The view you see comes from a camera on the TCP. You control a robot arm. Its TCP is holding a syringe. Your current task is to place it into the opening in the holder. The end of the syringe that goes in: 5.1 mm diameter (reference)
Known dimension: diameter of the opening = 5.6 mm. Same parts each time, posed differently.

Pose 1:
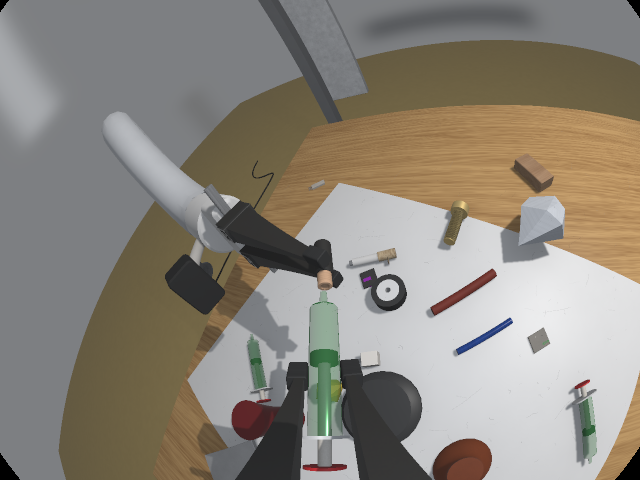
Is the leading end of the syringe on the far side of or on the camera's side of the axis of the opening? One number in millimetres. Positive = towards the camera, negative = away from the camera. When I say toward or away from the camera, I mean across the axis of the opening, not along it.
-2.8
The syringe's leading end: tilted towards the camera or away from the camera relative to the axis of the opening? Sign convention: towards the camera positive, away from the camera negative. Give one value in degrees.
1
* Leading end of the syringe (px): [323, 292]
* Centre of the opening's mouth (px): [325, 286]

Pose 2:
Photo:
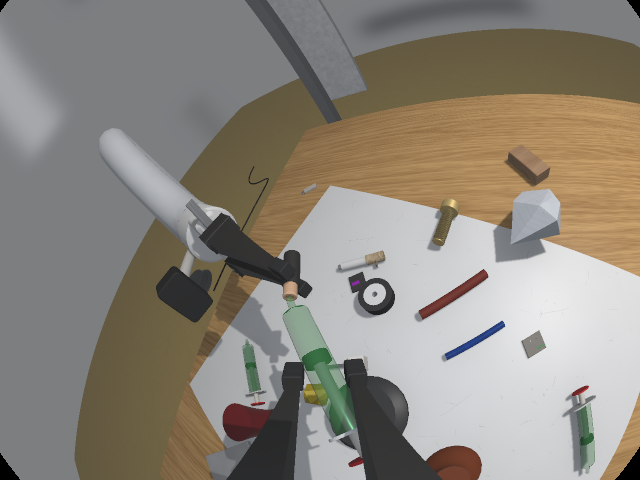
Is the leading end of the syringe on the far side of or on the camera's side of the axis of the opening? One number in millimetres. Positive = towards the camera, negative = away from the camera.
3.0
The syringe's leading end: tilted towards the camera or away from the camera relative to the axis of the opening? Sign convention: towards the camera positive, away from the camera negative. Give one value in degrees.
-3
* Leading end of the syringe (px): [289, 298]
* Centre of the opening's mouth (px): [289, 297]

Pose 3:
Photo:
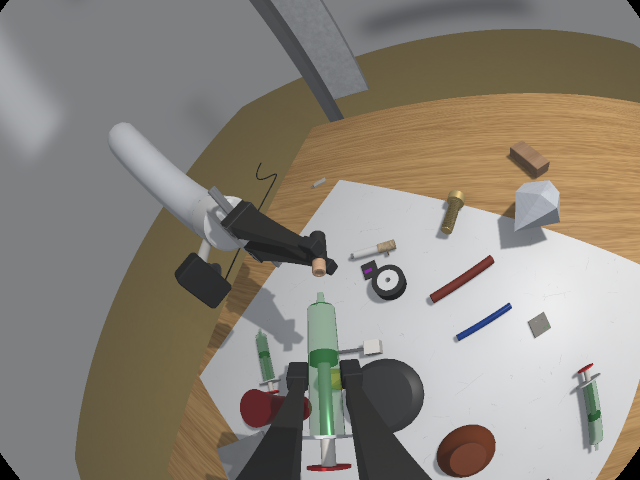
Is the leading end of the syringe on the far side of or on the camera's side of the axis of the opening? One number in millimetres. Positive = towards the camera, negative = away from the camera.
0.0
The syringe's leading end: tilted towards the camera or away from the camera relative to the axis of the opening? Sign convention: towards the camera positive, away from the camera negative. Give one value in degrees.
0
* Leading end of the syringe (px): [320, 293]
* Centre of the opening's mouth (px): [319, 273]

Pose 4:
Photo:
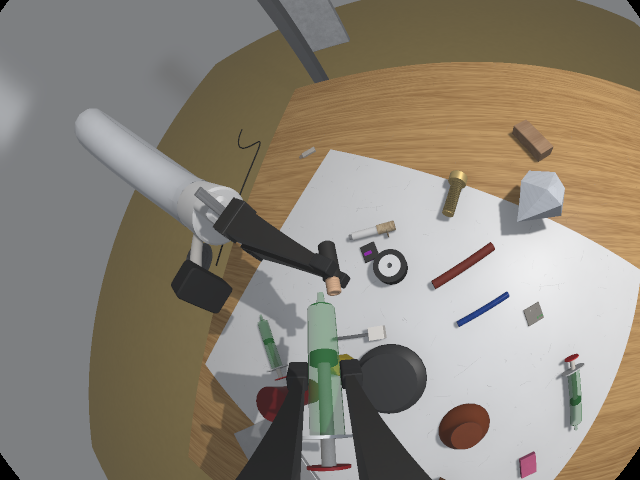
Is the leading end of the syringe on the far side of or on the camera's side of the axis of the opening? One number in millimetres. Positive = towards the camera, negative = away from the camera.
4.1
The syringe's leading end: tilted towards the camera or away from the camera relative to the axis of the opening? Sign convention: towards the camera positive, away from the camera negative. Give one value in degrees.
-12
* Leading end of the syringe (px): [320, 293]
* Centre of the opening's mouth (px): [334, 293]

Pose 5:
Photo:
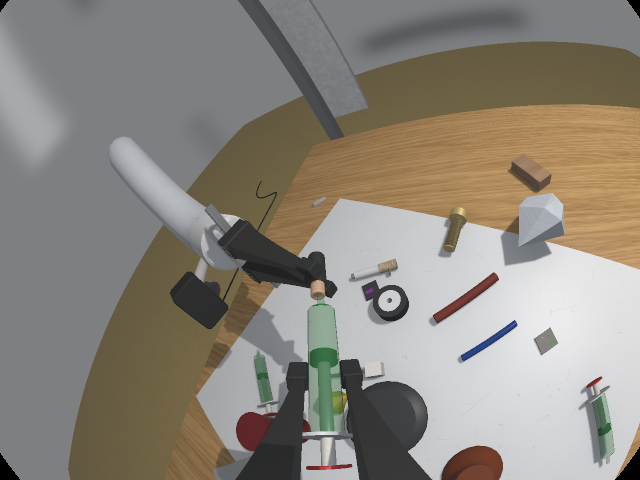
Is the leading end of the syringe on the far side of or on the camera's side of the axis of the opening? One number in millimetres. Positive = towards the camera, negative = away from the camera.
0.4
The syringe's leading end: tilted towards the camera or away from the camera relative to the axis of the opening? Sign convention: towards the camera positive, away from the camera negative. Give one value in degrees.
0
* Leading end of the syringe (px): [320, 296]
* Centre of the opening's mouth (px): [318, 296]

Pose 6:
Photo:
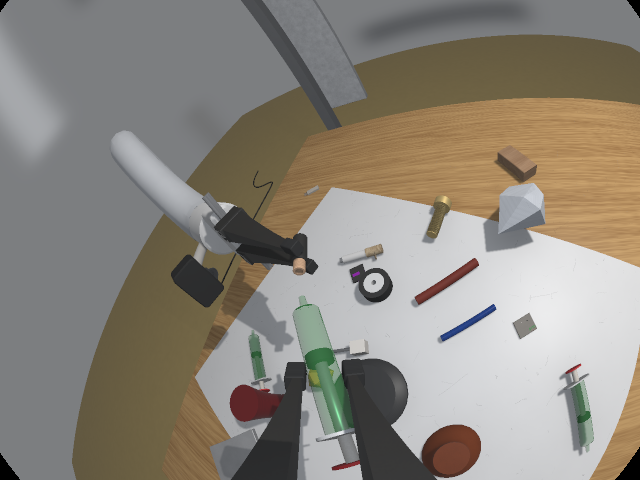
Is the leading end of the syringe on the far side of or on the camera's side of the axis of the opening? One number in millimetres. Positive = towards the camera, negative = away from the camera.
6.6
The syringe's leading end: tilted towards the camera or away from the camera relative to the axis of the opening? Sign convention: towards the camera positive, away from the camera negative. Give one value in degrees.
-2
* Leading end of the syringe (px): [301, 297]
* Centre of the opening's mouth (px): [299, 271]

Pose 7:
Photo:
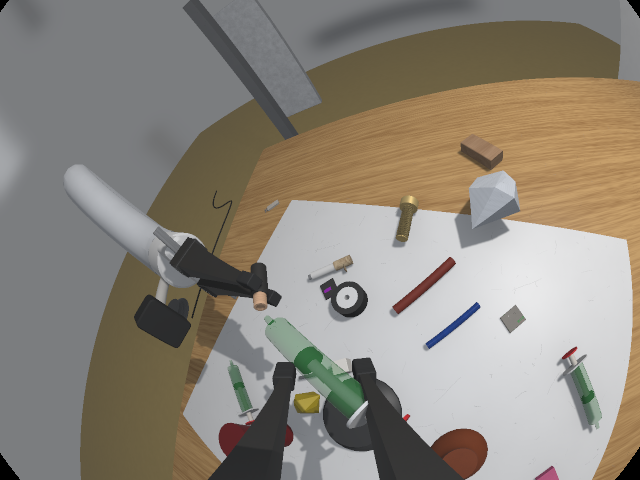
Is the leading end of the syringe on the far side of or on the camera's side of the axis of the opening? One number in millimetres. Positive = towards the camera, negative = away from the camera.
-1.2
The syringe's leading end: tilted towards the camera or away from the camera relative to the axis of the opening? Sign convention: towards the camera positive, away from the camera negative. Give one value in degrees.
-16
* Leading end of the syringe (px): [266, 318]
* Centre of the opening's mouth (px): [260, 307]

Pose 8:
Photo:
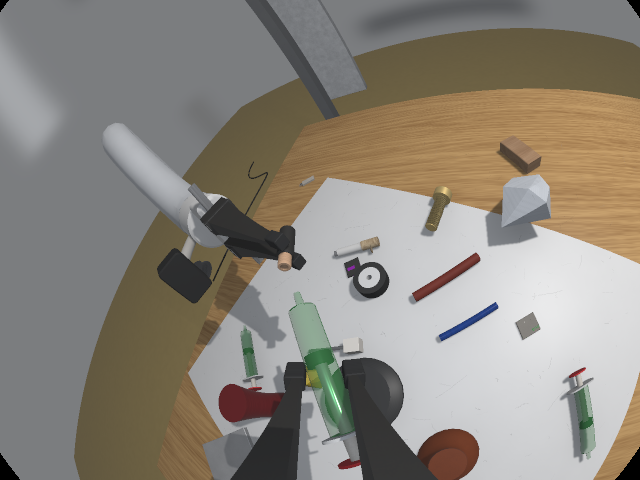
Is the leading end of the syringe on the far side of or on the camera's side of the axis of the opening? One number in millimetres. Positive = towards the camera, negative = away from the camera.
1.5
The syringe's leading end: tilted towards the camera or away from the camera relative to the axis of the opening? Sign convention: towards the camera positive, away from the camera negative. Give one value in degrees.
3
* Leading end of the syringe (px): [296, 293]
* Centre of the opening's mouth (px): [284, 267]
